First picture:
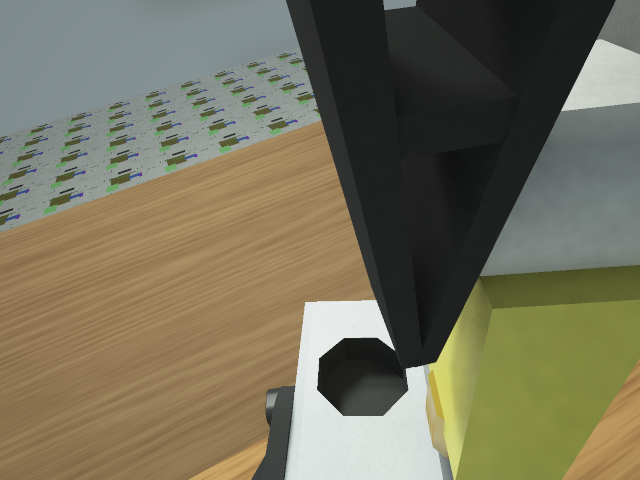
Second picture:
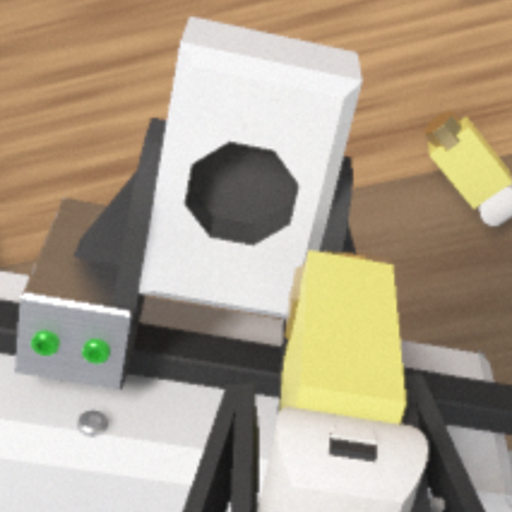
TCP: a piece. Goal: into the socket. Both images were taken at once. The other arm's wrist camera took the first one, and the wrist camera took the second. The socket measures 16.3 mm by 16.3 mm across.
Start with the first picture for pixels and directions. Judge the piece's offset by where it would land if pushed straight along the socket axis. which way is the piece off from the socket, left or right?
right
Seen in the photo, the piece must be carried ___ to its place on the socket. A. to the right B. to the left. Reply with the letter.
B
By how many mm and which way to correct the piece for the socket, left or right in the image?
19 mm left
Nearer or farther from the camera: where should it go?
farther
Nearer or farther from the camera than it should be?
nearer
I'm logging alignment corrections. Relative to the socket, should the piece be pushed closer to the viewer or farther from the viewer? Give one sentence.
It should be pushed farther from the viewer.
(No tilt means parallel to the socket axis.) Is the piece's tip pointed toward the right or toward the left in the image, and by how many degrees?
Toward the right, 2°
